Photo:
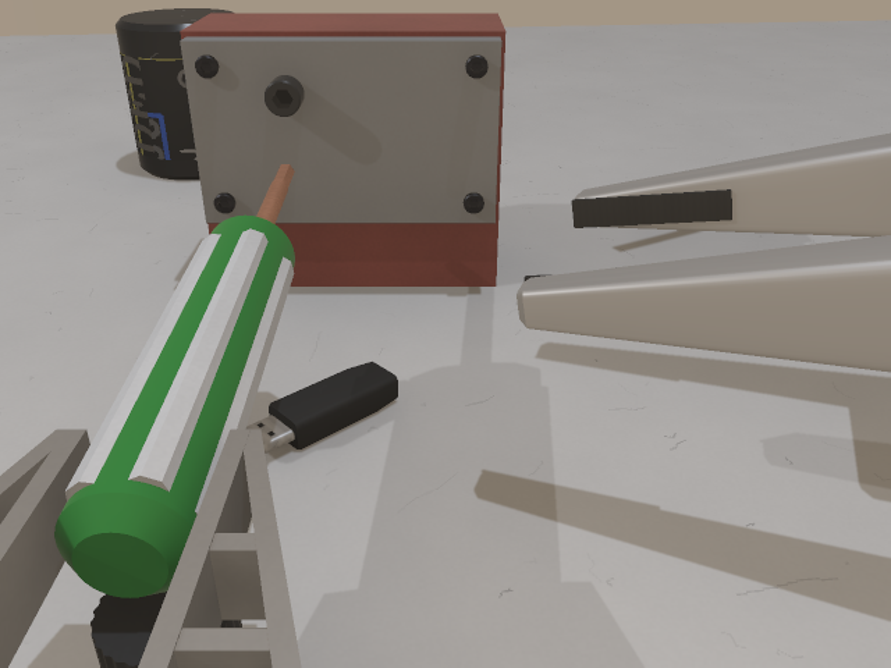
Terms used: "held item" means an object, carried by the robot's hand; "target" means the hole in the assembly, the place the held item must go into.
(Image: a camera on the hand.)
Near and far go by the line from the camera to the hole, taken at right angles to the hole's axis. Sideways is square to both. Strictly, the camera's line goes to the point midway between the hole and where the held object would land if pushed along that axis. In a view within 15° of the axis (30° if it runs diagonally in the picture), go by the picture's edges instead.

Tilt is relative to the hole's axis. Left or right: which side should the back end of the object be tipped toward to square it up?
Left
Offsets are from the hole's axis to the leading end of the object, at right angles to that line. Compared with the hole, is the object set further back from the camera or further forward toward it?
Further back
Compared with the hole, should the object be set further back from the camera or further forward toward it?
Further forward
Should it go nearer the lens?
Yes
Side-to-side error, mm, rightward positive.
8.9 mm
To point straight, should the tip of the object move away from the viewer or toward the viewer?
away
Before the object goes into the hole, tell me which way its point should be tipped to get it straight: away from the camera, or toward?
Away
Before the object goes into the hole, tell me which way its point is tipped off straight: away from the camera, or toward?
Toward
